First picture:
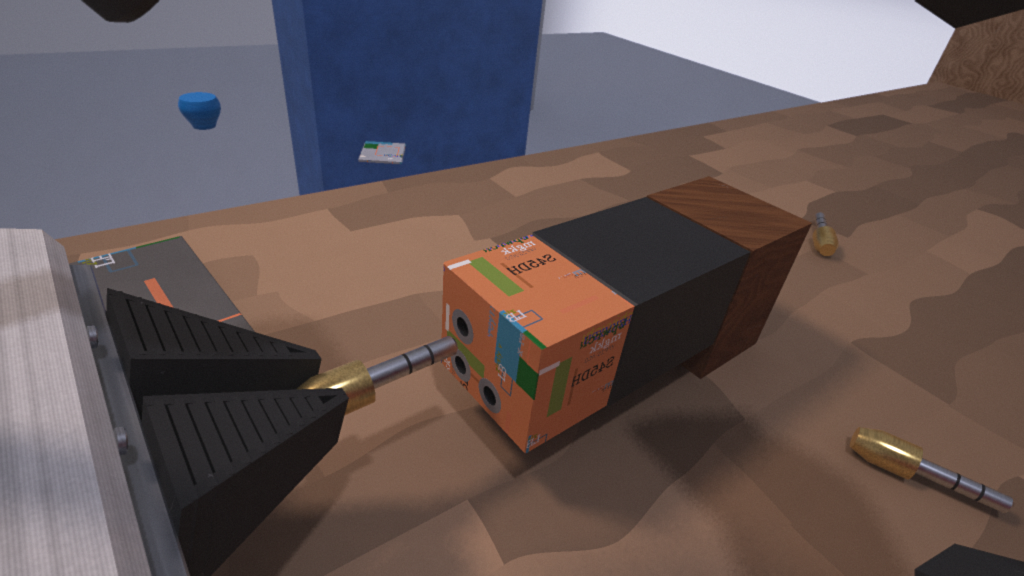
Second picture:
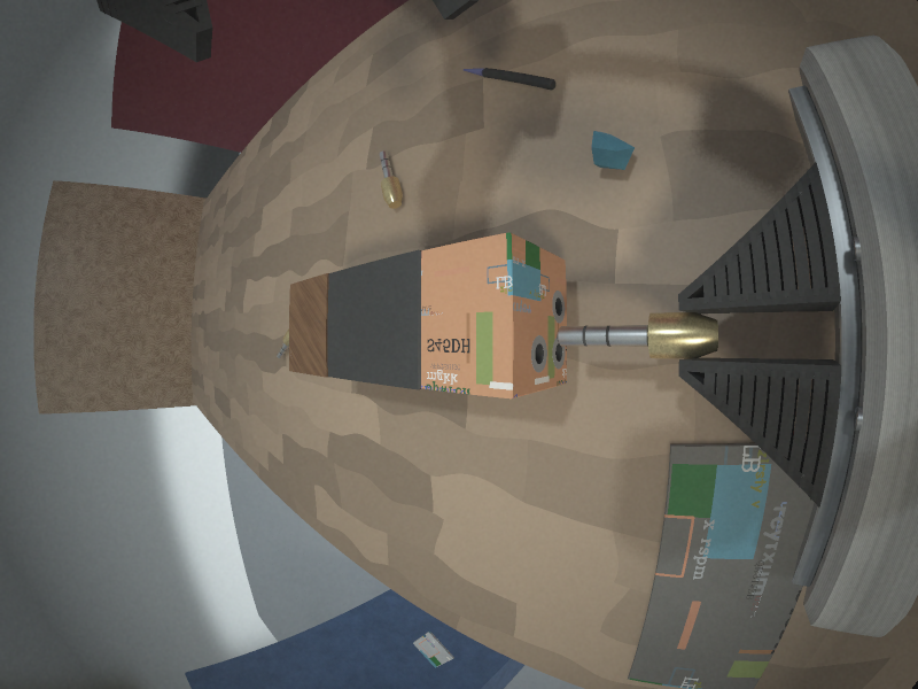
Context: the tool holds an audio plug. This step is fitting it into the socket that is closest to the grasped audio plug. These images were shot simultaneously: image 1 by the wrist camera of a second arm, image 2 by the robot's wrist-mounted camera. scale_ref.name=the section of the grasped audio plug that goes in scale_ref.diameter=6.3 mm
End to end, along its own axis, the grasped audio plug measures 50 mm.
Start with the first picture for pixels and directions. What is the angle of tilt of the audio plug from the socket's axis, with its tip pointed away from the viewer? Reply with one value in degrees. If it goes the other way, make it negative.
0.0
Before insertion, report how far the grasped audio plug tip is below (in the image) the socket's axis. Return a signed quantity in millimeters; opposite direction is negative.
4.1
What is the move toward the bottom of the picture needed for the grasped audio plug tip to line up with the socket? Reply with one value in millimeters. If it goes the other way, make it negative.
-4.1
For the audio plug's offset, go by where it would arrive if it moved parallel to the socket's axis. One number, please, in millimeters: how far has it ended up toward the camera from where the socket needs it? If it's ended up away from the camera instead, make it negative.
+4.1 mm
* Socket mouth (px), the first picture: (462, 326)
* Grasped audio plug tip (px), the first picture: (453, 344)
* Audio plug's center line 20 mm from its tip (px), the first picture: (396, 368)
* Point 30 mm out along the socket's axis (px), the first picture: (378, 360)
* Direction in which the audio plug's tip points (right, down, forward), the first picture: [0.78, -0.30, 0.54]
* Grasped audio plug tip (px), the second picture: (559, 336)
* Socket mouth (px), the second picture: (539, 353)
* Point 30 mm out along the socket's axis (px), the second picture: (627, 355)
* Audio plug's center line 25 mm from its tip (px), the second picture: (635, 335)
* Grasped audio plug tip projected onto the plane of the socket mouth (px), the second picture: (539, 336)
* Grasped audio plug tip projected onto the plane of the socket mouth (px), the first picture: (472, 336)
